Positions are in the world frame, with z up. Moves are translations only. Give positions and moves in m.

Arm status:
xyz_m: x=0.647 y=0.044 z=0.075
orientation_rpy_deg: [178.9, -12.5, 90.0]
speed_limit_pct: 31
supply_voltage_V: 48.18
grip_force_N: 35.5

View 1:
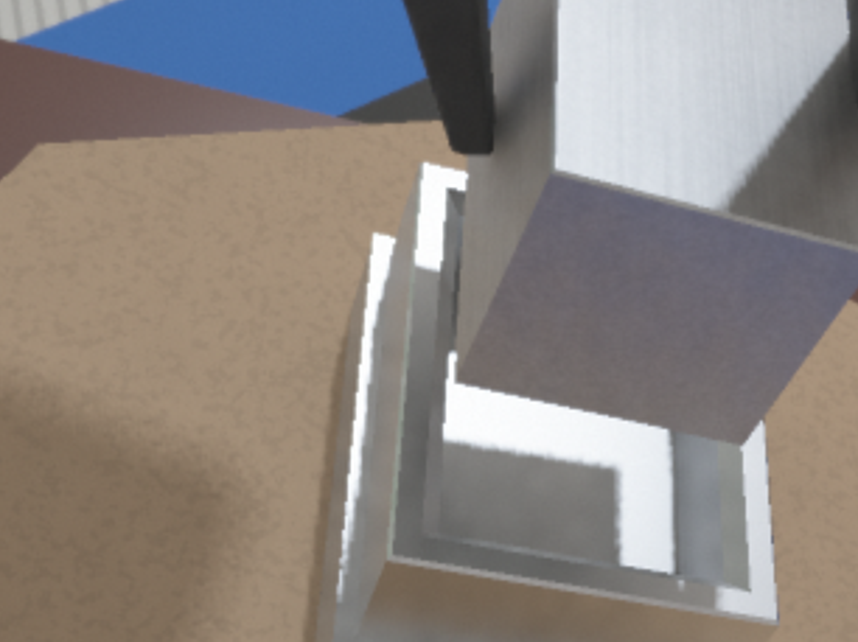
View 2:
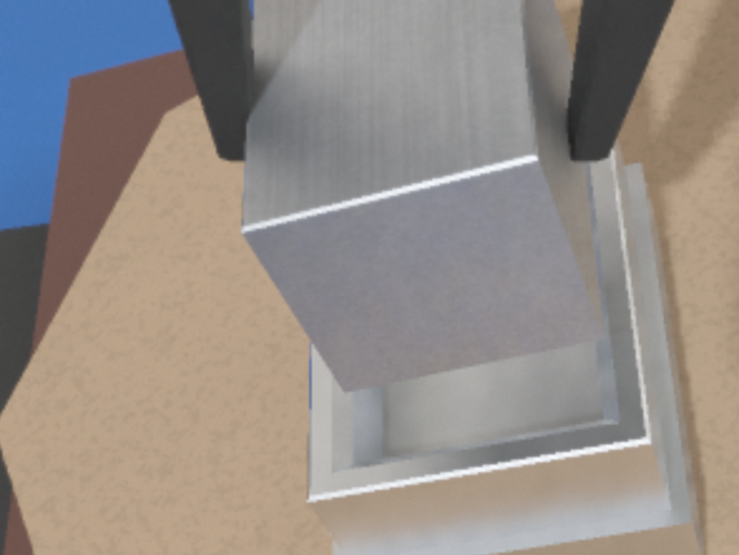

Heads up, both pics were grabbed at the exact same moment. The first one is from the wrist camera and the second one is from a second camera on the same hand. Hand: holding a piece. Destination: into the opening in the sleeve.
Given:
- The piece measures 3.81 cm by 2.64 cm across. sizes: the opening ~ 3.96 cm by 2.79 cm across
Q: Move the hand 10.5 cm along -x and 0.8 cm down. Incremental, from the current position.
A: x=-0.105 y=0.000 z=-0.008
